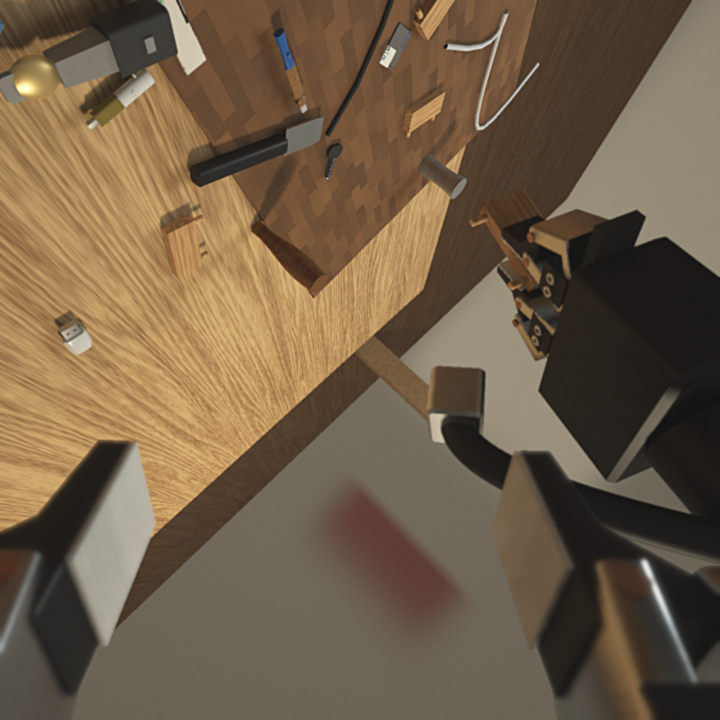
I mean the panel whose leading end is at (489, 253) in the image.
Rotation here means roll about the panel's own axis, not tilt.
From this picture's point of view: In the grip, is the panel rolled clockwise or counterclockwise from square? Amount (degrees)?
clockwise, 21.5 degrees

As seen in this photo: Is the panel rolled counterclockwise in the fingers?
no

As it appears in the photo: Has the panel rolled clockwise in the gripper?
yes

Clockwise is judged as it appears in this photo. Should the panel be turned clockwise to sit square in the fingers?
no
